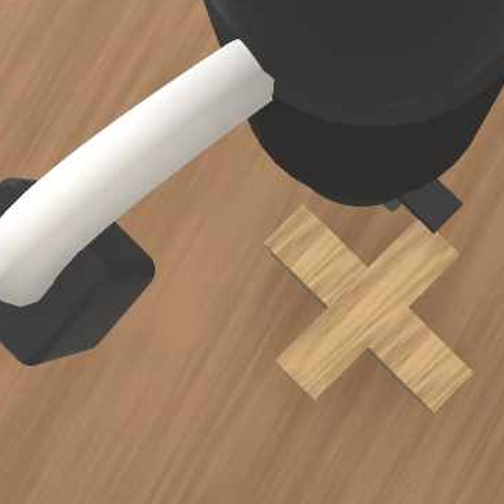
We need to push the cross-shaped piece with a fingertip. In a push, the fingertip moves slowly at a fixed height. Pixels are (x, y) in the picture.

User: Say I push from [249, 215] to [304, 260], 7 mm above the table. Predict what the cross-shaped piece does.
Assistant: It slides along with almost no turn.

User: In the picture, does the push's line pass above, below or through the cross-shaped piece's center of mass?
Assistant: Through it

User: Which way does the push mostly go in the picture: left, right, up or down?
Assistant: right
